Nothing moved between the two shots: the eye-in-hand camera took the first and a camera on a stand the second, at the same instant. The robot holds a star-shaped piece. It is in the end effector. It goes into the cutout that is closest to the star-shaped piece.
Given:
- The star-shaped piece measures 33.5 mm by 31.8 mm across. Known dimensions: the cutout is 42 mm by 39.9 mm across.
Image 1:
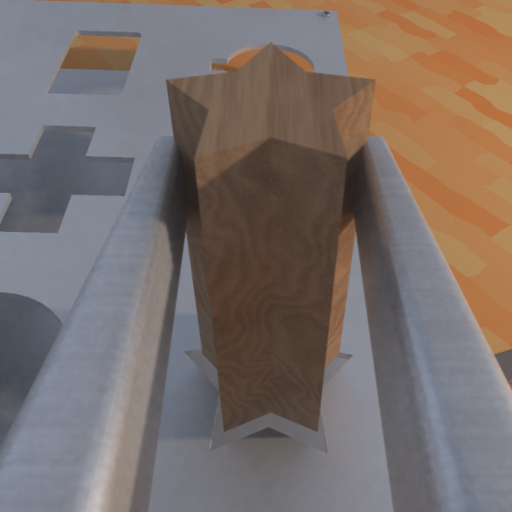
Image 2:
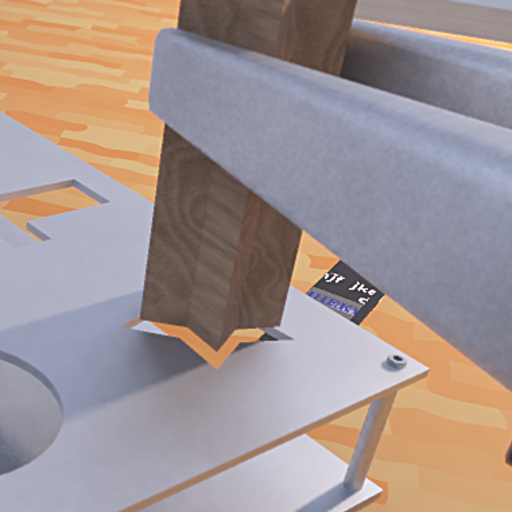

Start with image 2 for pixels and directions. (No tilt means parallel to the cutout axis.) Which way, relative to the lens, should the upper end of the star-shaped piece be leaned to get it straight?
Away from the lens
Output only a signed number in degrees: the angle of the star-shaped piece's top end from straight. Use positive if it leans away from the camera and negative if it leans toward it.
-2
